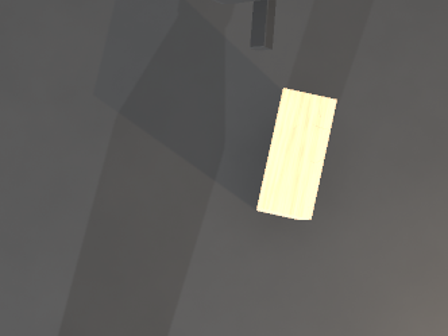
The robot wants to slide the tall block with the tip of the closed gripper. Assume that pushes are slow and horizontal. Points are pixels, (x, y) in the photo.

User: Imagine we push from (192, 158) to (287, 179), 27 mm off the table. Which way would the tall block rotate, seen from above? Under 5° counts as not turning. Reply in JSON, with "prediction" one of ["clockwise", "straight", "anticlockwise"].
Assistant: {"prediction": "anticlockwise"}
